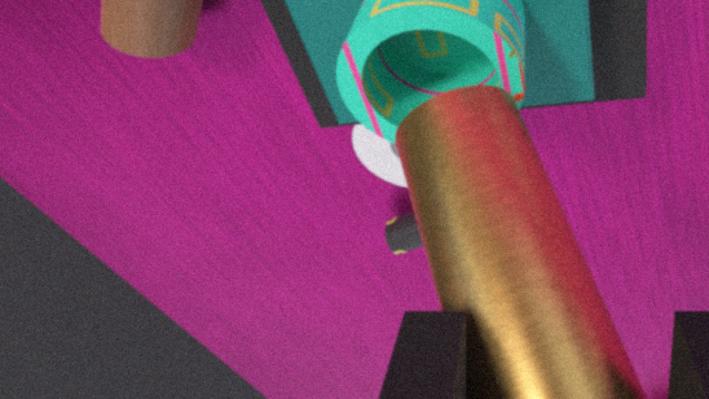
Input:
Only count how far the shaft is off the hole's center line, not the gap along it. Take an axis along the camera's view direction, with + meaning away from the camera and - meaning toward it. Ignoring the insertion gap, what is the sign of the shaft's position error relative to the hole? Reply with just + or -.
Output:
+
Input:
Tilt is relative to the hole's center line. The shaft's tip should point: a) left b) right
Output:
b
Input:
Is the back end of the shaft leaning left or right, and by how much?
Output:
Right, 24.4°
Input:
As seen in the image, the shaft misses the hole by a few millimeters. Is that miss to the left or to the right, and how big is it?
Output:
To the right, 5 mm
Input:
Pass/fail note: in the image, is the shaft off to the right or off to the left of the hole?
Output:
Off to the right
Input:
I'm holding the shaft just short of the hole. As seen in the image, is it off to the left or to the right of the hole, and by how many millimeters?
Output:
To the right, 5 mm
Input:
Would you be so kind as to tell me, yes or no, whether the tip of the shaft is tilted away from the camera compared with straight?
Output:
No
